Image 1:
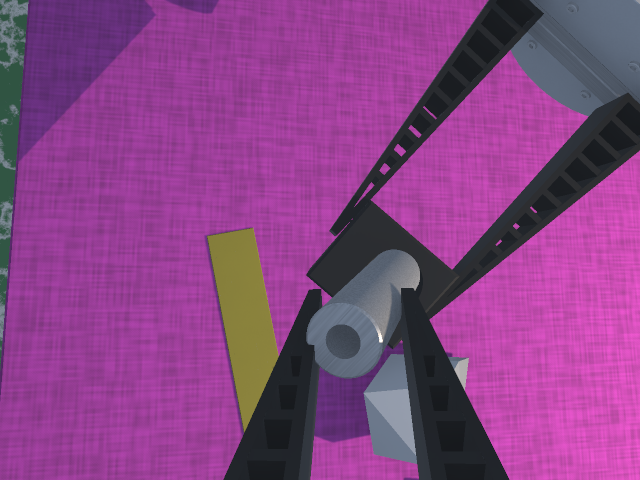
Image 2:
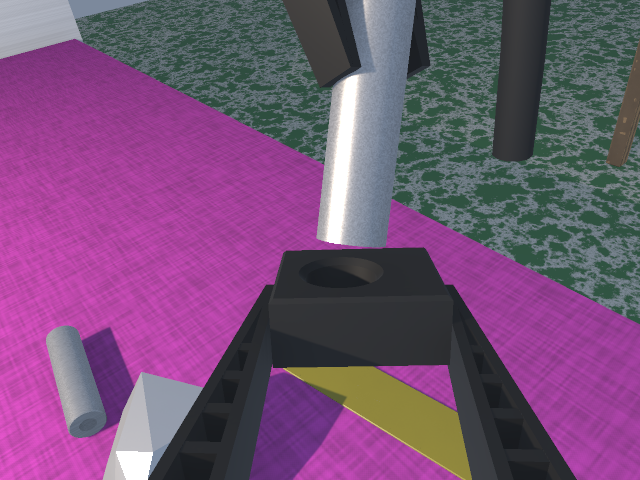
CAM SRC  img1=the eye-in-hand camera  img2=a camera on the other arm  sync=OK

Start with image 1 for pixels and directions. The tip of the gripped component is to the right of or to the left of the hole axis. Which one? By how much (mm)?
0.1 mm right
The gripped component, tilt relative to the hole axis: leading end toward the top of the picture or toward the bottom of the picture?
up
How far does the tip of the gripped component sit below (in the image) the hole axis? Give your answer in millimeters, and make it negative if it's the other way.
-4.7
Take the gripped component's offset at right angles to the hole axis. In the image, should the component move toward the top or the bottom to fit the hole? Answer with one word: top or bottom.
bottom
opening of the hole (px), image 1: (392, 282)
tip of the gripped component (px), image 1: (394, 274)
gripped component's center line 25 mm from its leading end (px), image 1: (382, 290)
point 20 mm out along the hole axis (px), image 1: (396, 291)
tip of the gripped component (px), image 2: (351, 241)
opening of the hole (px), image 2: (340, 271)
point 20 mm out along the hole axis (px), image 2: (339, 203)
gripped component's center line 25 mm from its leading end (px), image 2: (361, 149)
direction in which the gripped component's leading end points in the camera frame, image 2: [-0.11, 0.99, 0.11]
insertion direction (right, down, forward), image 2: [0.04, 0.95, 0.30]
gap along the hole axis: 10.0 mm
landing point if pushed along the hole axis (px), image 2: (351, 276)
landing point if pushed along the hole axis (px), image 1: (392, 270)
